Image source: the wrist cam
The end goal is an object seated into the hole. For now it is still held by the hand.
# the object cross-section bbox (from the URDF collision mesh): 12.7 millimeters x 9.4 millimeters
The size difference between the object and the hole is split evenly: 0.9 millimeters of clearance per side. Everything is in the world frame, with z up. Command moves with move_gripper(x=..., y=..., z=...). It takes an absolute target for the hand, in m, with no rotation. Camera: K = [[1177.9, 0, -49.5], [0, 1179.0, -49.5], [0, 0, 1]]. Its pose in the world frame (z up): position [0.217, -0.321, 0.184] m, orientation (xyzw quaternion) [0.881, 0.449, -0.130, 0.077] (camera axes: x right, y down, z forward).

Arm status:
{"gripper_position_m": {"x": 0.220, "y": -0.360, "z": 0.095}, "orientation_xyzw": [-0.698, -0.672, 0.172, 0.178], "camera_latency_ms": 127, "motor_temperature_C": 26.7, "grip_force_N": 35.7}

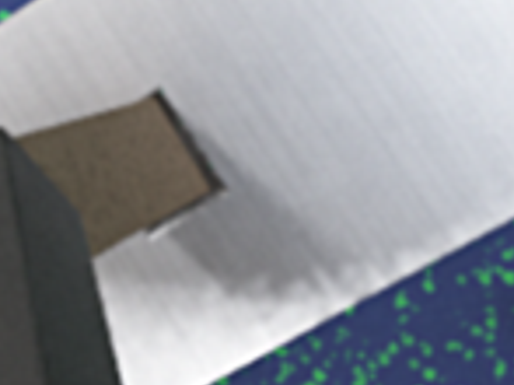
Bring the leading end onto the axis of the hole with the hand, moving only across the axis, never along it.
move_gripper(x=0.221, y=-0.360, z=0.095)
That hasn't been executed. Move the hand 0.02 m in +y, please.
move_gripper(x=0.220, y=-0.340, z=0.095)
